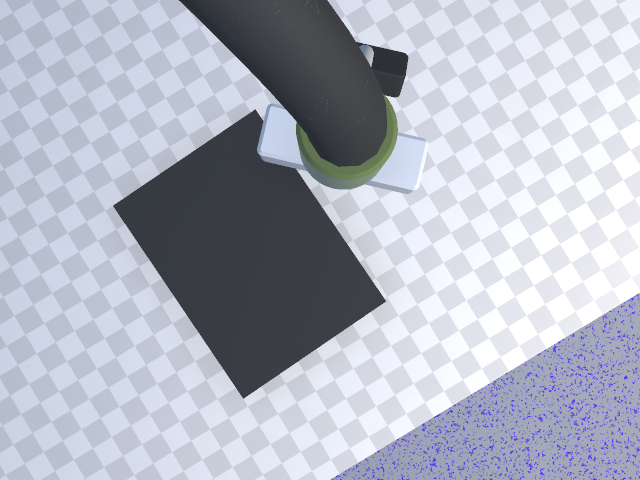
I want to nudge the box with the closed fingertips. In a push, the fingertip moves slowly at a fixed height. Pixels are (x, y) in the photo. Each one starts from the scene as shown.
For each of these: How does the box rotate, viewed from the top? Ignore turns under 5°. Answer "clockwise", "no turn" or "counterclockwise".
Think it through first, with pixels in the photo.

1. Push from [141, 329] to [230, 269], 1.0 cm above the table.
Center of mass: [251, 253]
The line of the push goes through the center of mass.
That leaves almost no lever to turn it.
Answer: no turn

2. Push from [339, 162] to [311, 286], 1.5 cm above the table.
Center of mass: [251, 253]
Looking along the push, its line passes 5.7 cm left of the center of mass.
Pushing on the left turns it clockwise.
Answer: clockwise

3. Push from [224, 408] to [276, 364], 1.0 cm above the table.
Center of mass: [251, 253]
Looking along the push, its line passes 9.0 cm right of the center of mass.
Pushing on the right turns it counterclockwise.
Answer: counterclockwise
